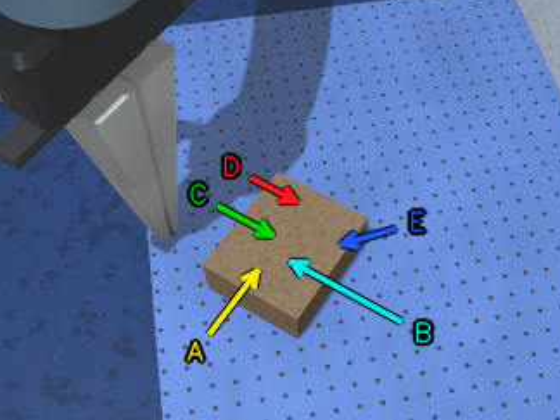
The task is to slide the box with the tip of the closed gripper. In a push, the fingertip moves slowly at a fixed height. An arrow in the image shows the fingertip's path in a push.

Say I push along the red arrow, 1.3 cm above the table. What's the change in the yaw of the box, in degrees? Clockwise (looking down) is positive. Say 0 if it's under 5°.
17
